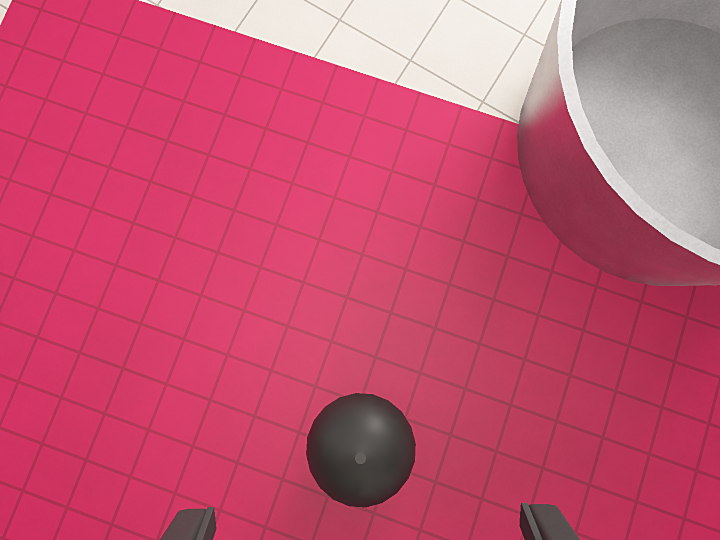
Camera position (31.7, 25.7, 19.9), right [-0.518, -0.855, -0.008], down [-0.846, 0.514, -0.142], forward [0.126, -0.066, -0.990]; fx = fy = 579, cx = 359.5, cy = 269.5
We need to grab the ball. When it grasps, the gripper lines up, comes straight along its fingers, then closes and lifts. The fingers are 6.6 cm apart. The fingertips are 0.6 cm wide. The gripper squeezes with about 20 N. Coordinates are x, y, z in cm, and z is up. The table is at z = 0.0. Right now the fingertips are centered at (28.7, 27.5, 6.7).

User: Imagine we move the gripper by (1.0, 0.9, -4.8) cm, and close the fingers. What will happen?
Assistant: It's held firmly, and lifts cleanly.

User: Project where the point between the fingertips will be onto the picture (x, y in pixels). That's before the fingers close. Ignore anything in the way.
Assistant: (322, 457)

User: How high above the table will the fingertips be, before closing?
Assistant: 1.9 cm

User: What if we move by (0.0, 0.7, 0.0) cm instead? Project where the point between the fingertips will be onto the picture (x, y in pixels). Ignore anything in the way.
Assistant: (341, 532)
